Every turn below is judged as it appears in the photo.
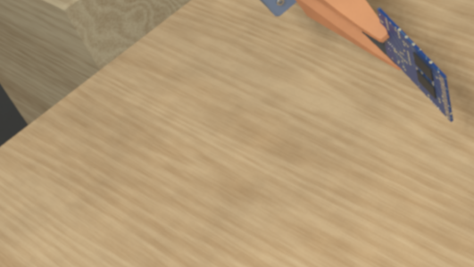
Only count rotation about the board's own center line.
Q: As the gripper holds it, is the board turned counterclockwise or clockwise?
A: Clockwise
